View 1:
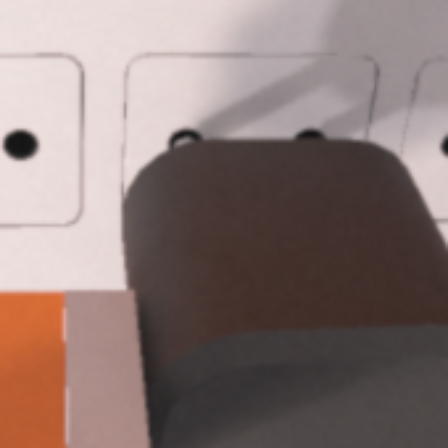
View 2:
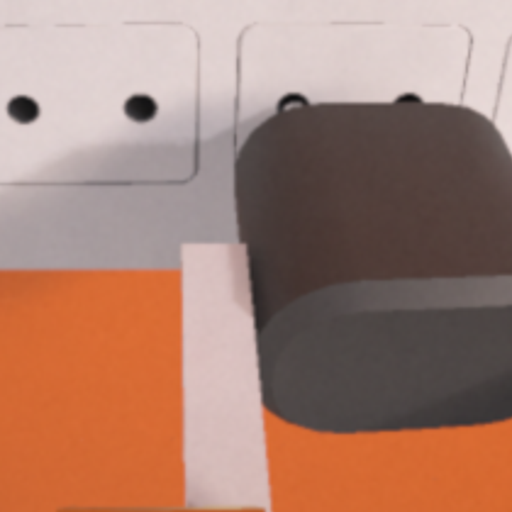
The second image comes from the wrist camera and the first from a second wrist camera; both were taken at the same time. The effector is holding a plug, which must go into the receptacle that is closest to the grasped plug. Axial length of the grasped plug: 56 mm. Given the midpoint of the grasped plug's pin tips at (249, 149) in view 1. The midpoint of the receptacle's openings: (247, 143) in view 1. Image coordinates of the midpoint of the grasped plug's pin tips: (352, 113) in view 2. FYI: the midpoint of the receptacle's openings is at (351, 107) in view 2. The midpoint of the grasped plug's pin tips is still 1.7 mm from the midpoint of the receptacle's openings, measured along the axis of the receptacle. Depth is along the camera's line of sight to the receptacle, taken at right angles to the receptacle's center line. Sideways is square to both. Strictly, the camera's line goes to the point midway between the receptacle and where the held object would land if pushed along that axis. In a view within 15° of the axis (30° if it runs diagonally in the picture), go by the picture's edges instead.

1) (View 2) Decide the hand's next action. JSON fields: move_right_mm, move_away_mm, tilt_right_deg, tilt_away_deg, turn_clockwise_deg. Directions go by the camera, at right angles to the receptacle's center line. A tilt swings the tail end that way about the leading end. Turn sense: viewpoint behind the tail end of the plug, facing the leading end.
{"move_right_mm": 0.0, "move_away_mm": -0.1, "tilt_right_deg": 0, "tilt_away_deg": 0, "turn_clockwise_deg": 0}
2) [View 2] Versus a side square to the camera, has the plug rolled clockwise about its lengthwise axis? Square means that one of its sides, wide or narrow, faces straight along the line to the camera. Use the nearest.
yes
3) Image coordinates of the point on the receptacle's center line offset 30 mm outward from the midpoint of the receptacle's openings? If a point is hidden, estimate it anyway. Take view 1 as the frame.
(285, 268)
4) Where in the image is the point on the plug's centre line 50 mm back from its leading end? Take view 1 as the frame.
(321, 391)
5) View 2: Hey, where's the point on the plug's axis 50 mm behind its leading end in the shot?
(419, 337)
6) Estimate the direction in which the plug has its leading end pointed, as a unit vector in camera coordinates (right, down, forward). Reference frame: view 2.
[-0.01, -0.57, 0.82]
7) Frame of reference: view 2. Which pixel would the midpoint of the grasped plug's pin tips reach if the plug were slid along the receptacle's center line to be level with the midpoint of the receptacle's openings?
(351, 107)
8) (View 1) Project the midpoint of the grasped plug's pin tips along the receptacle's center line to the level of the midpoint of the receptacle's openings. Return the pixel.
(247, 143)
